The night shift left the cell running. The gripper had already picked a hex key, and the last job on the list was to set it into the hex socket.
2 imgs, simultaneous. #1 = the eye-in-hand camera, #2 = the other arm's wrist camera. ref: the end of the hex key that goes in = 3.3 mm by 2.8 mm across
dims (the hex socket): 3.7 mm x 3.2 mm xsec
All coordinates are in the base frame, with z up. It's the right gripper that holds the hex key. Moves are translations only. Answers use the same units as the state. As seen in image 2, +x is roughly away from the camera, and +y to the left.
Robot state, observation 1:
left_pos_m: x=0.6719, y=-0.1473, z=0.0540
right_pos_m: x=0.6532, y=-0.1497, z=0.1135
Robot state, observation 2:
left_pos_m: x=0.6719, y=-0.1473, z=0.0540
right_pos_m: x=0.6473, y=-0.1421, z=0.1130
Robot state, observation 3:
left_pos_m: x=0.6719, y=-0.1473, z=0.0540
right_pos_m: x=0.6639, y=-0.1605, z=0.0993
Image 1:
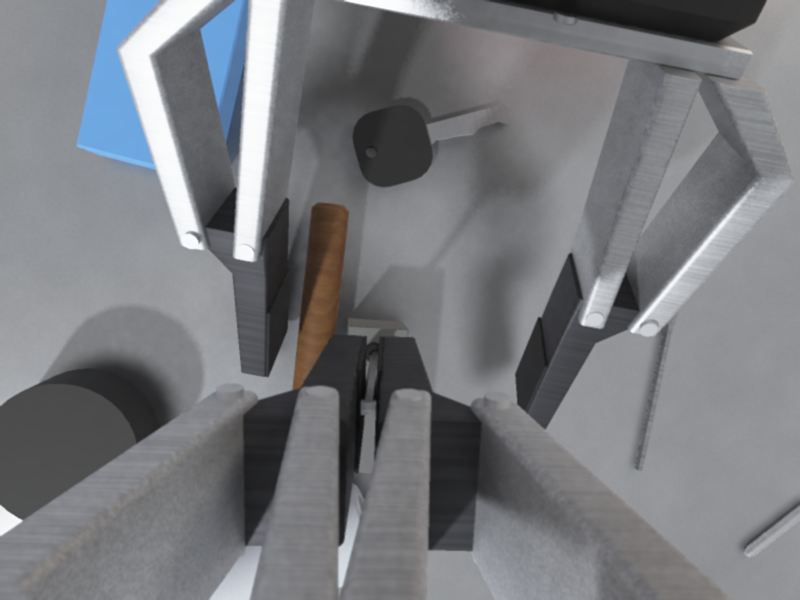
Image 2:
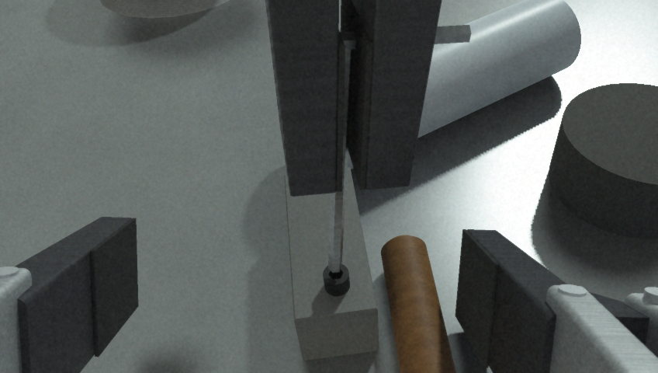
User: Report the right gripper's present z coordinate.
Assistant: 0.0993 m
